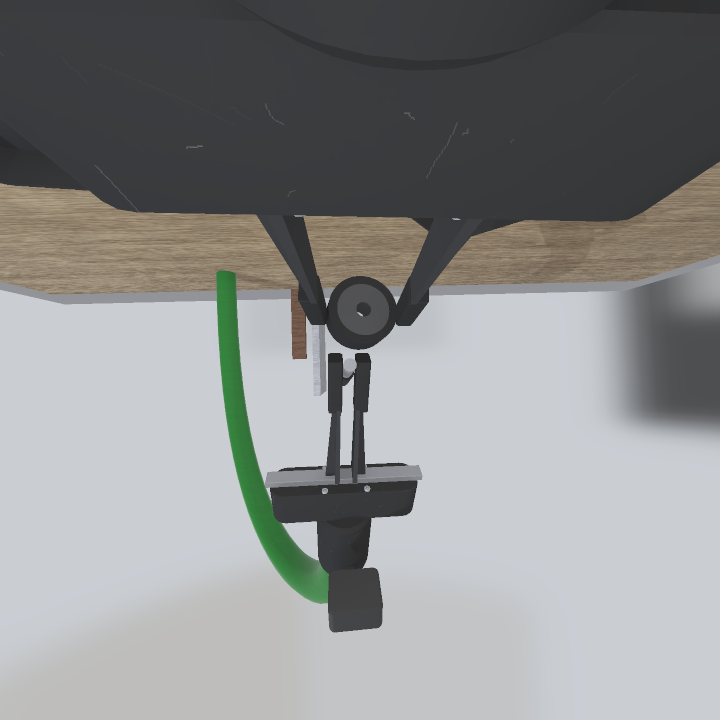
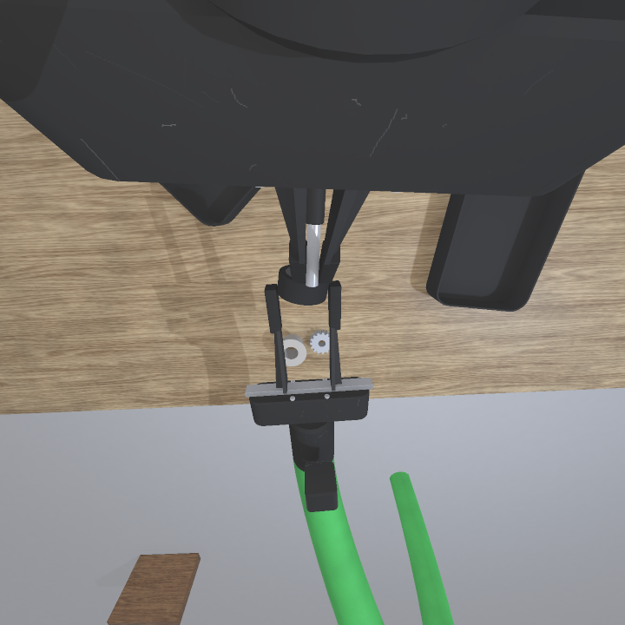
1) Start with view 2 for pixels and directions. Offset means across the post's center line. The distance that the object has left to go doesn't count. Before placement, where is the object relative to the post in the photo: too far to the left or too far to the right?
It's too far to the left.
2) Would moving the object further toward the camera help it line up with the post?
Yes
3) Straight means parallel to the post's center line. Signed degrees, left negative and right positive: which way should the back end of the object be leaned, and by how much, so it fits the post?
+7°
